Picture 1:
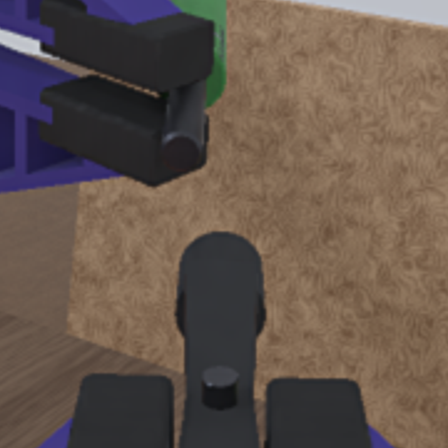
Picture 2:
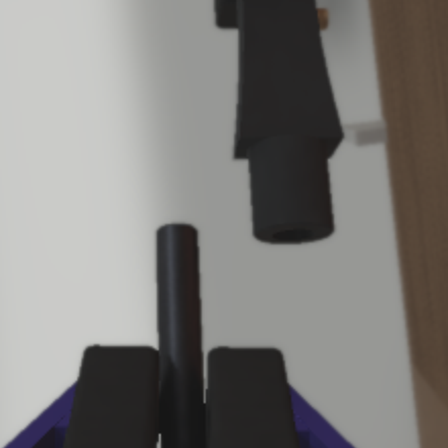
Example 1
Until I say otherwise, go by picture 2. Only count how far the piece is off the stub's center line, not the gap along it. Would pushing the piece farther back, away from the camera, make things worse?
Yes

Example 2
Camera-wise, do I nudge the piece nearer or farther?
nearer

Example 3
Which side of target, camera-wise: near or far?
Far.

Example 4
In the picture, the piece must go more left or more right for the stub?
More left

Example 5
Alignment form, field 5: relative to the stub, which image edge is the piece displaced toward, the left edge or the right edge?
Right edge

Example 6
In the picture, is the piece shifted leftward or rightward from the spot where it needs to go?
It's shifted rightward.
